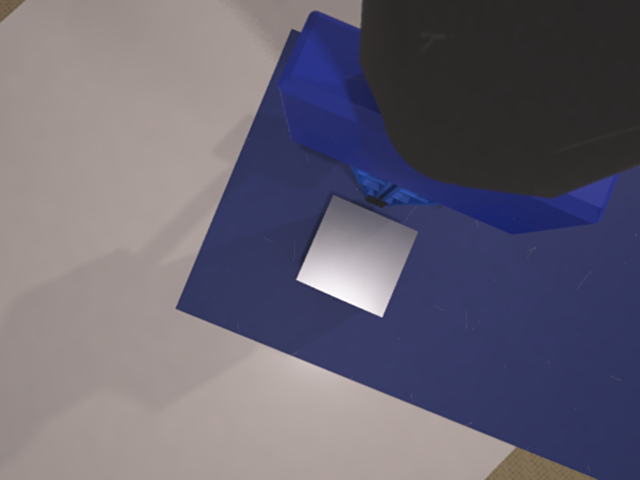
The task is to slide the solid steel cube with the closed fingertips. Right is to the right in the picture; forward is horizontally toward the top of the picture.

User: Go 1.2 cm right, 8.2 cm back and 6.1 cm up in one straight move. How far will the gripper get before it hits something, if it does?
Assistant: About 2.2 cm
